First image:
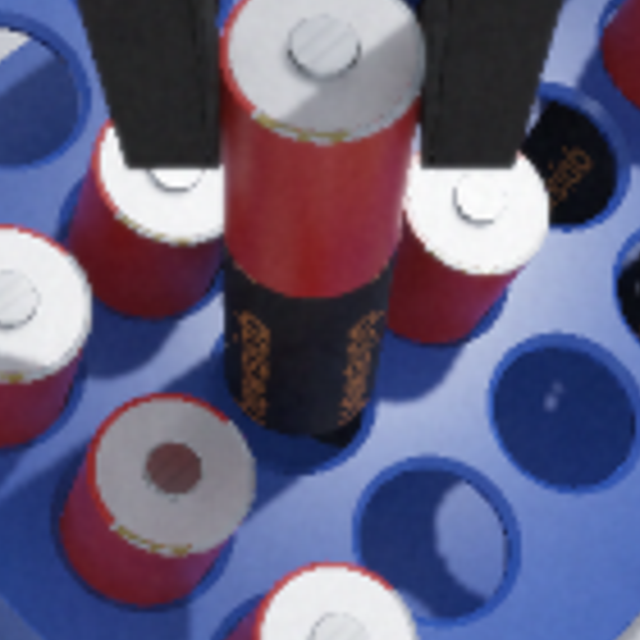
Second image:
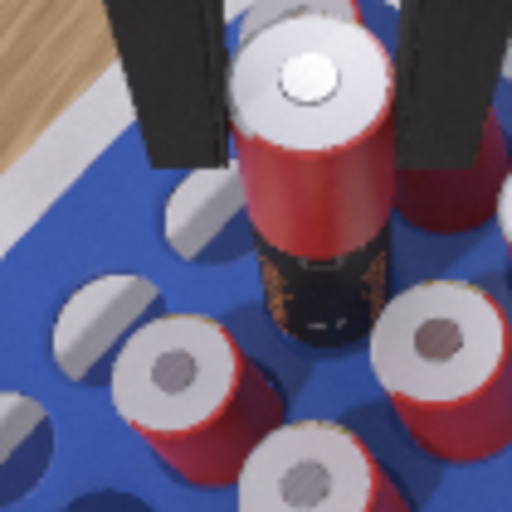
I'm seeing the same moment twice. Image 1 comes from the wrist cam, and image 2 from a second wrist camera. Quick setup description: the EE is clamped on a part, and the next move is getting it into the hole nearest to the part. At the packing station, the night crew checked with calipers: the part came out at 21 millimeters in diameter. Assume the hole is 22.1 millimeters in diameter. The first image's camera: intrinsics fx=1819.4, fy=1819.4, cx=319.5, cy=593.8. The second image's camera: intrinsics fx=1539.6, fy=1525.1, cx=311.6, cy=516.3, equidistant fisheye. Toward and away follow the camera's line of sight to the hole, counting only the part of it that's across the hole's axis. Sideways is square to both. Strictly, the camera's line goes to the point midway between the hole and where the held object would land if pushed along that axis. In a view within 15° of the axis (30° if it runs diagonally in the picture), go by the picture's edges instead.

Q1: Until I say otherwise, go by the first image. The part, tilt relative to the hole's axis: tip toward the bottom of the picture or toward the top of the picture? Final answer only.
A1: Down
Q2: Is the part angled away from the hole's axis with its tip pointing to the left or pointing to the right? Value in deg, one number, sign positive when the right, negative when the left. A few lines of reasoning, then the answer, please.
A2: Tip at x=300, y=367
50 mm back along its center line: x=315, y=162
If it were straight, that would be at x=410, y=200
The difference has a component of 92.7 px to the left
At about 8.75 px/mm, that's 92.7 / 8.75 = 10.6 mm
Its tail end leans asin(10.6 / 50) = 12° that way, so its tip points to the right
=> 12
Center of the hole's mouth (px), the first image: x=292, y=390
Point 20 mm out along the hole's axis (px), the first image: x=329, y=334
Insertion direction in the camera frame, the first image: [-0.25, 0.26, 0.93]
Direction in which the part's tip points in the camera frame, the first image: [-0.04, 0.34, 0.94]
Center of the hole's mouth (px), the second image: x=335, y=294
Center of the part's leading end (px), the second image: x=328, y=289
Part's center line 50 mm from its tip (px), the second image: x=315, y=153
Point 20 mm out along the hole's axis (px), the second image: x=304, y=241
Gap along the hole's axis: 5.0 mm
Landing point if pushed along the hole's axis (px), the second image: x=335, y=301
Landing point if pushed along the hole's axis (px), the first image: x=291, y=381
